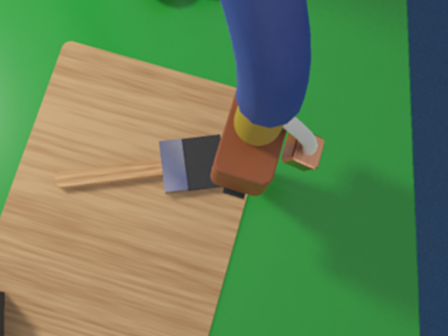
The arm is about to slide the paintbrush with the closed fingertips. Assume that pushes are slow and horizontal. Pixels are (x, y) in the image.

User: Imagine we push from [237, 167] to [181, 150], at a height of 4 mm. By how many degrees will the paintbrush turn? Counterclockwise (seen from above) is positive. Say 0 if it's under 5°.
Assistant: 10
